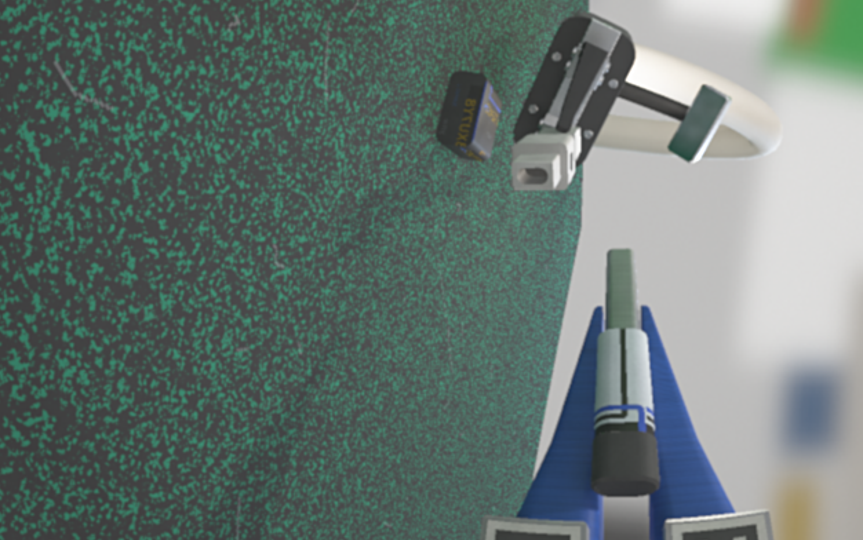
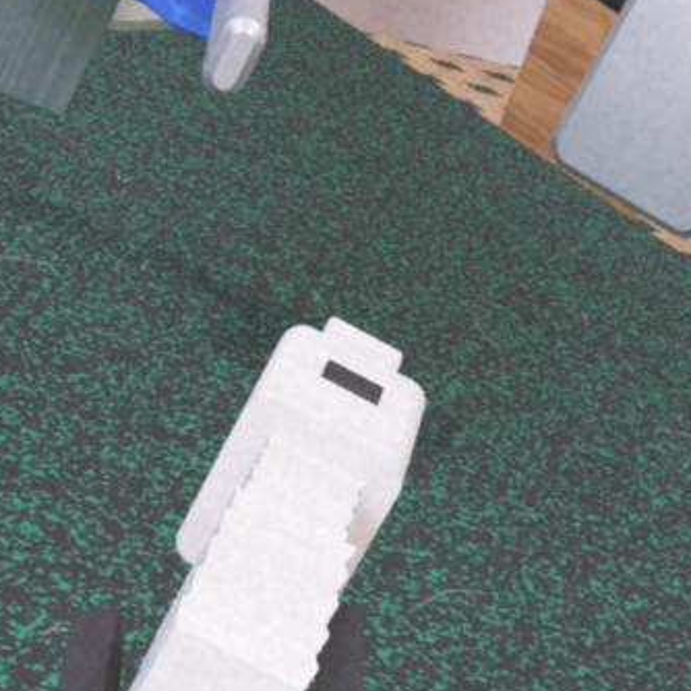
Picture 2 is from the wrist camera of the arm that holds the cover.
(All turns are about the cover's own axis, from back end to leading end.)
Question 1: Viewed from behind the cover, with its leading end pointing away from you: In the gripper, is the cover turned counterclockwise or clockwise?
clockwise
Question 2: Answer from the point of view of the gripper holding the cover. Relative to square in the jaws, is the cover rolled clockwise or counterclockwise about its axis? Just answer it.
clockwise
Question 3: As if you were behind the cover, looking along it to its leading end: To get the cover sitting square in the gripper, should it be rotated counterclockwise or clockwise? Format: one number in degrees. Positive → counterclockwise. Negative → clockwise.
27
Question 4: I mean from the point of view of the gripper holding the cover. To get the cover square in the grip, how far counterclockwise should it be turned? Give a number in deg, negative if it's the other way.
27
